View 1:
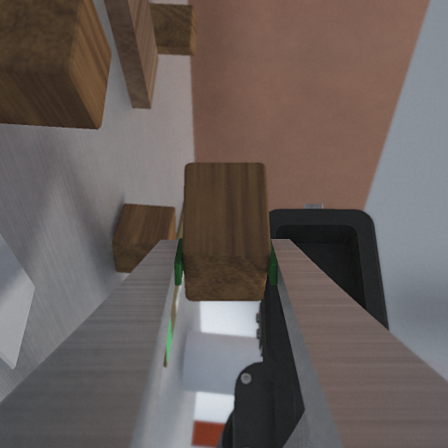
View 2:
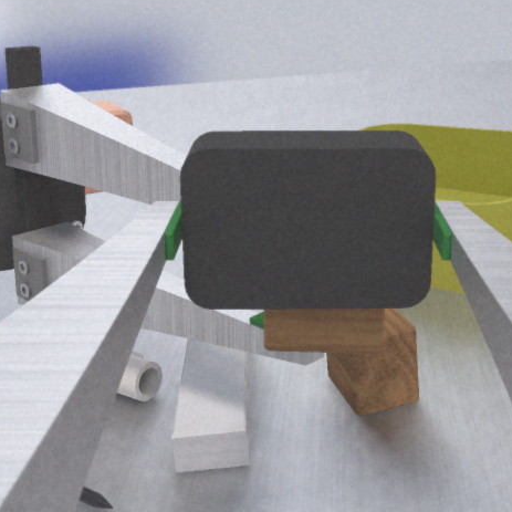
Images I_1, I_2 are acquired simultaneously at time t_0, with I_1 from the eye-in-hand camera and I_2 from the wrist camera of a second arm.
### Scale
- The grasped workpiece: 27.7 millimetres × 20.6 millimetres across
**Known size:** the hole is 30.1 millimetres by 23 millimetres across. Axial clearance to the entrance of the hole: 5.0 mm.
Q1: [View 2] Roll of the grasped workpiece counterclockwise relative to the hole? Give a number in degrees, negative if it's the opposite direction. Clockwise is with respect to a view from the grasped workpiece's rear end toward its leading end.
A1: 1

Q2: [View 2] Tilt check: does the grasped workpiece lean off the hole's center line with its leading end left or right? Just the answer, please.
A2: Left

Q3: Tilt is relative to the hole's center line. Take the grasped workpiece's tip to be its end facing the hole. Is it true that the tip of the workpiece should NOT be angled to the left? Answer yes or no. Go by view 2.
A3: yes

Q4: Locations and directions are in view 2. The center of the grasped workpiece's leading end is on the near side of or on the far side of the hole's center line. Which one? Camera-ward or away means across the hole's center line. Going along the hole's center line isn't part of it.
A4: Far side
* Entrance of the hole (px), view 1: (319, 271)
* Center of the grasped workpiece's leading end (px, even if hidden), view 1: (223, 256)
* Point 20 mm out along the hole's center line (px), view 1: (330, 234)
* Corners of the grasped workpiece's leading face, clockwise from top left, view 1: (189, 217), (257, 217), (261, 300), (187, 300)
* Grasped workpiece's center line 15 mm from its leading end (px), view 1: (225, 226)
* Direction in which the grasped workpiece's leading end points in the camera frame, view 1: [0.02, 0.55, 0.83]
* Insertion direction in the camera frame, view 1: [0.04, 0.52, 0.86]
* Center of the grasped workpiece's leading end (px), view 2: (324, 313)
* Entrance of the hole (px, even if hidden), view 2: (318, 208)
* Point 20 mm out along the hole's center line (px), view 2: (315, 182)
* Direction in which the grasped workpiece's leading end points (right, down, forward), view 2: [-0.03, 0.28, -0.96]
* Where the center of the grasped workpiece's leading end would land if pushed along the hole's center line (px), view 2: (325, 322)
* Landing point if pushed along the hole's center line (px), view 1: (223, 265)
